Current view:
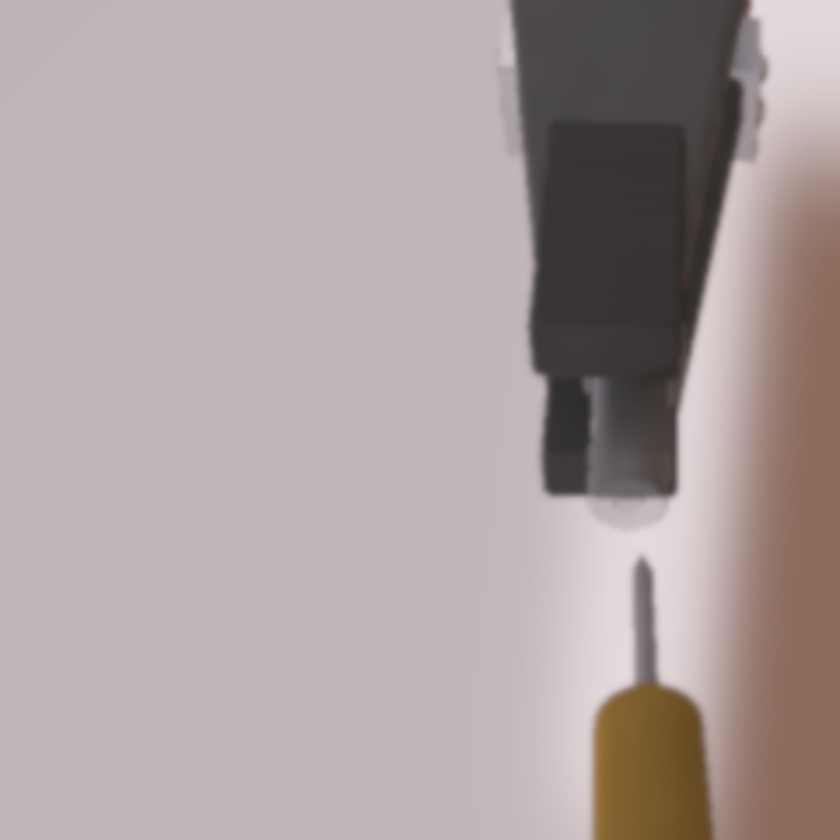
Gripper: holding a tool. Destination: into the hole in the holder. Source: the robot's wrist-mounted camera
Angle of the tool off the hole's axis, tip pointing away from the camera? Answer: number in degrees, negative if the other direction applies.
19

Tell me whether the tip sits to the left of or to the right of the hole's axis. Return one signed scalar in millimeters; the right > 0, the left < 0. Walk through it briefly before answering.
Tip at (641, 554), hole at (627, 505)
Gap along the axis ≈ 16.1 mm
Pushed straight in, it lands at (645, 446)
Its miss has a component of 15.5 px to the right
Scale that way ≈ 8.44 px/mm
Offset = 15.5 / 8.44 = 1.8 mm
Answer: 1.8

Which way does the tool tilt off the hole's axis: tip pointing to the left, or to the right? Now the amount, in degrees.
2° left

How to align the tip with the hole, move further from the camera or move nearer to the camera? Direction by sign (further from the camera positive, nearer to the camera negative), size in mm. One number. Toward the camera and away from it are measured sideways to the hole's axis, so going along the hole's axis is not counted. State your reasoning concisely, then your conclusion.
Tip at (641, 554), hole at (627, 505)
Gap along the axis ≈ 16.1 mm
Pushed straight in, it lands at (645, 446)
Its miss has a component of 59.6 px nearer to the camera
Scale that way ≈ 5.77 px/mm
Offset = 59.6 / 5.77 = 10.3 mm
Answer: 10.3
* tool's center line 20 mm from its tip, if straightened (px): (636, 708)
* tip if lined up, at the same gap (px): (622, 610)
